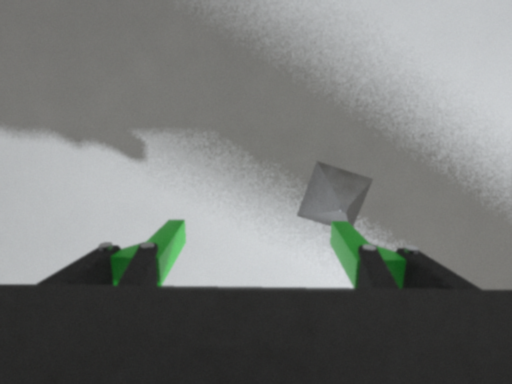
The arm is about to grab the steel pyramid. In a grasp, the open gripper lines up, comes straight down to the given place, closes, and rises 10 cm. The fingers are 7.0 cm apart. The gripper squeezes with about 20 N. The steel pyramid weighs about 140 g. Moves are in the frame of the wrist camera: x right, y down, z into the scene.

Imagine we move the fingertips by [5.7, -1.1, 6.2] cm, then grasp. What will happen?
It slips out of the fingers as they lift.

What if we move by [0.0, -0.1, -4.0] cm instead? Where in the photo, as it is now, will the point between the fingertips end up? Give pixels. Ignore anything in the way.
[258, 244]

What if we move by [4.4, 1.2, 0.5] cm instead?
[345, 255]

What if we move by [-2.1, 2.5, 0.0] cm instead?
[215, 283]

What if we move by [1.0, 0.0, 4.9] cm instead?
[272, 222]

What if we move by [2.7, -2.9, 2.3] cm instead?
[305, 175]

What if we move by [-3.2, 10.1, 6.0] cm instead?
[210, 369]

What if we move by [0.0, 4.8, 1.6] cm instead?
[257, 317]

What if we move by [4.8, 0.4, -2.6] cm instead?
[379, 251]
